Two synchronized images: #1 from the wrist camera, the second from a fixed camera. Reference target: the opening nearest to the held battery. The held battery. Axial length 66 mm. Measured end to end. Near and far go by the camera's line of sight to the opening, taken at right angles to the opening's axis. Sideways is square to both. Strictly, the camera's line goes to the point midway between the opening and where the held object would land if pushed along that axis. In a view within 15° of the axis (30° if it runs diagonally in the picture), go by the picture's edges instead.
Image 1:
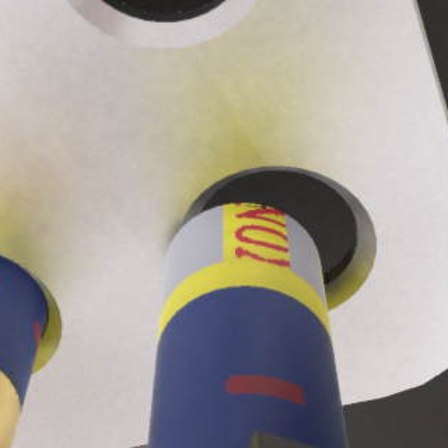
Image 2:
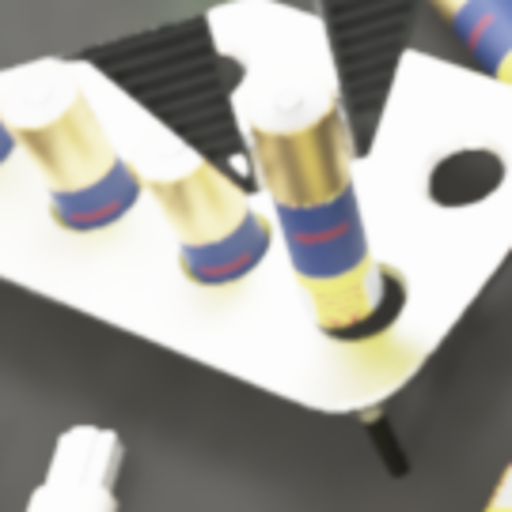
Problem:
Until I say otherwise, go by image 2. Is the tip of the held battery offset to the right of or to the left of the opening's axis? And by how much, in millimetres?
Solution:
3.4 mm left
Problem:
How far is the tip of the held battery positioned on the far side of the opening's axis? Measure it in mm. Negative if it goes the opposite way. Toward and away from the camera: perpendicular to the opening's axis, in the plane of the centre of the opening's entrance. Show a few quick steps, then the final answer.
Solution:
Image 2: tip at [341, 294], opening at [361, 300]
Image 1: tip at [242, 269], opening at [277, 247]
Let g be the gap along the axis, d the offset away from image 2's camera, and s the offset to the right in image 2
s ≈ -3.4 mm
In image 2 it looks 3.2 mm out along the axis: 0.65 g + 0.76 d = 3.2
In image 1 it looks 2.5 mm out along the axis: 0.64 g - 0.21 d - 0.74 s = 2.5
Solving: g = 1.1 mm, d = 3.3 mm
=> 3.3
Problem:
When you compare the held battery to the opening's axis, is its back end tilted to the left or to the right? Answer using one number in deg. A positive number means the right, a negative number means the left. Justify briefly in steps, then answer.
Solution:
Tip at [341, 294]
50 mm back along its center line: [301, 148]
If it were straight, that would be at [273, 159]
The difference has a component of 30.2 px to the right
At about 4.9 px/mm, that's 30.2 / 4.9 = 6.2 mm
Its back end leans asin(6.2 / 50) = 7° that way, so its tip points to the left
=> 7
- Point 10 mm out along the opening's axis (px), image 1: [277, 307]
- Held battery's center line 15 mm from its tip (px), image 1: [244, 352]
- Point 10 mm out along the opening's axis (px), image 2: [348, 274]
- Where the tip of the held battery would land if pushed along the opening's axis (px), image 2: [342, 297]
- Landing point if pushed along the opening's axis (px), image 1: [242, 262]
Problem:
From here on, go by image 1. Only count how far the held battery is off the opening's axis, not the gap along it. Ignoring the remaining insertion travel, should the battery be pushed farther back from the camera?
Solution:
No.
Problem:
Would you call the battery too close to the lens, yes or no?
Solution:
No
